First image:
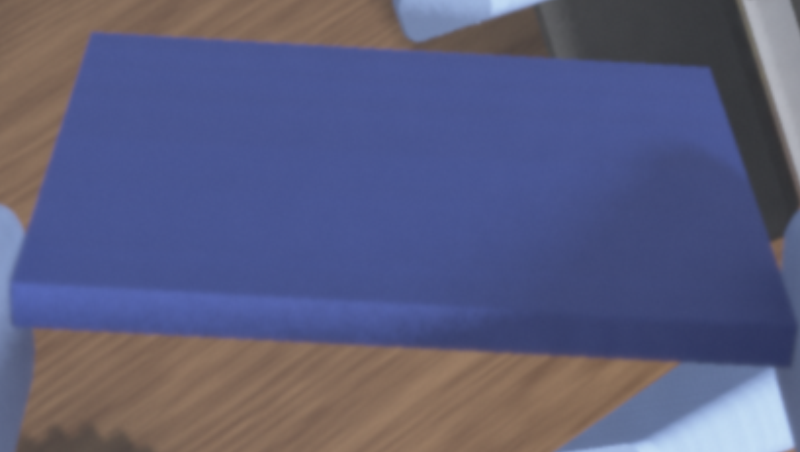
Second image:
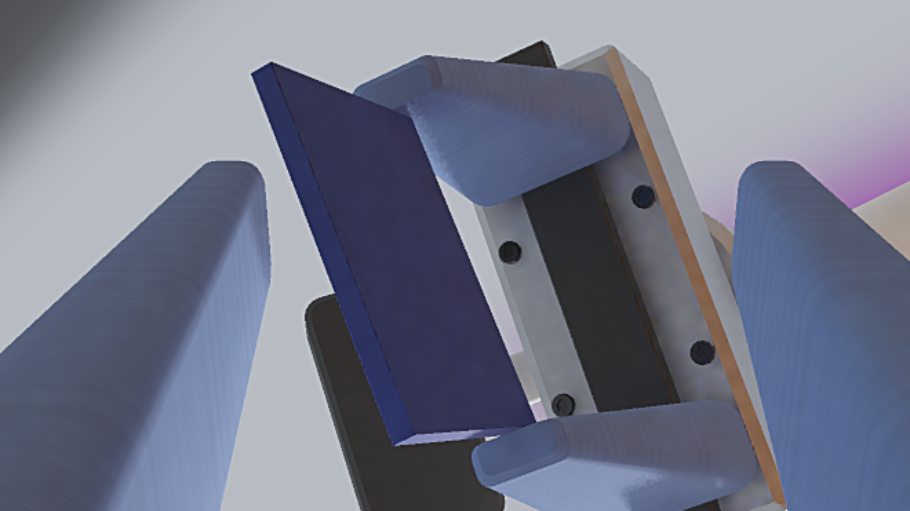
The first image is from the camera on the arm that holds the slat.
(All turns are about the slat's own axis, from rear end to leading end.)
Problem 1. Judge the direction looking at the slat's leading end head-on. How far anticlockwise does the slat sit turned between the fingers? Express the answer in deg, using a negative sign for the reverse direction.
+4
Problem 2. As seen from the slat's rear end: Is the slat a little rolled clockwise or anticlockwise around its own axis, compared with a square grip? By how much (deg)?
clockwise, 4 degrees
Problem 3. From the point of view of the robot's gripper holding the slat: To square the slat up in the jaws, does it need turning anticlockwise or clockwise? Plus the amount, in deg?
anticlockwise, 4 degrees
